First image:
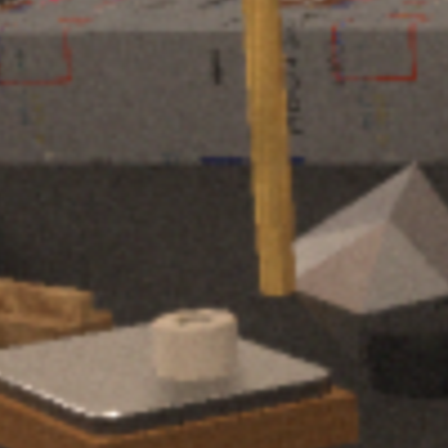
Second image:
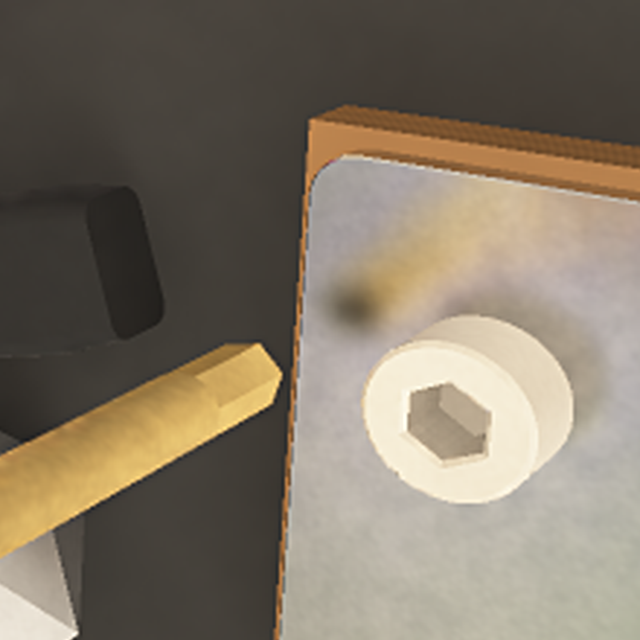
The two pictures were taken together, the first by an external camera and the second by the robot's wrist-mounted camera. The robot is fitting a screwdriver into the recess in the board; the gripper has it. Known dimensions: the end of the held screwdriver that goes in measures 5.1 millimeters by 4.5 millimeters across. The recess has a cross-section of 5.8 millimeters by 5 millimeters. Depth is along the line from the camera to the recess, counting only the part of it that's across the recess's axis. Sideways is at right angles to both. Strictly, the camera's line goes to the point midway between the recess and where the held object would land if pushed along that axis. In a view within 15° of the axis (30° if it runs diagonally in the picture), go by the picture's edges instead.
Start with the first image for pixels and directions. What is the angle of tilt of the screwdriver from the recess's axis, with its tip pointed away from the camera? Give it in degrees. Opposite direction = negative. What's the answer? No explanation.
2
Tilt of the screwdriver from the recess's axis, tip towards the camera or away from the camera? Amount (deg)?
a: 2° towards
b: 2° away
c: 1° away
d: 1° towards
b
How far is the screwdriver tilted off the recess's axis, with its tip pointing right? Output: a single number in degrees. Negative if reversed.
0
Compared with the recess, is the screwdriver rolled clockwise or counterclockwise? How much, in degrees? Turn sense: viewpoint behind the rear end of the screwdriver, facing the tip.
Clockwise, 14°
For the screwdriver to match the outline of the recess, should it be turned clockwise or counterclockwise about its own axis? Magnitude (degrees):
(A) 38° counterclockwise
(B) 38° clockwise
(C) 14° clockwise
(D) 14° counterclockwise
D
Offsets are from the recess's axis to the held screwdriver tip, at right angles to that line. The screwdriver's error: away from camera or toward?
Away from the camera.
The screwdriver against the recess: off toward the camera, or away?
away
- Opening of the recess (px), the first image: [194, 318]
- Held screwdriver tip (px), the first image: [279, 292]
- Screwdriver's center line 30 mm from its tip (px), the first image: [265, 78]
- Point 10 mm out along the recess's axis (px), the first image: [189, 246]
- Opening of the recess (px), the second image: [444, 423]
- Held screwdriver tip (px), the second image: [250, 373]
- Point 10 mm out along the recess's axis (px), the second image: [382, 469]
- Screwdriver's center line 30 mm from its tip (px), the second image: [24, 493]
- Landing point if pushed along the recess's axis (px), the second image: [261, 366]
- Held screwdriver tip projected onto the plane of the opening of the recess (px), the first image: [279, 304]
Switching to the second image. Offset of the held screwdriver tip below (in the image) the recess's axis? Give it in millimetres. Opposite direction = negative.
-10
